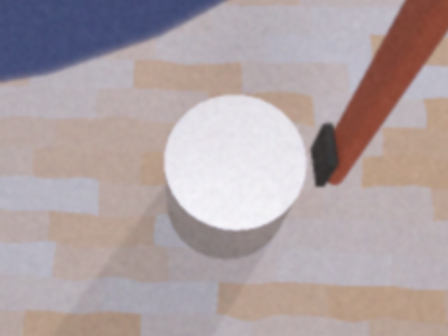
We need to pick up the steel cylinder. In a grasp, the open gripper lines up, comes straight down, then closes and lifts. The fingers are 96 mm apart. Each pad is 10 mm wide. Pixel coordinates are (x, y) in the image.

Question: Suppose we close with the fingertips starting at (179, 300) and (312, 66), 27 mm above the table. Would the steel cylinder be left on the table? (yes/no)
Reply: no
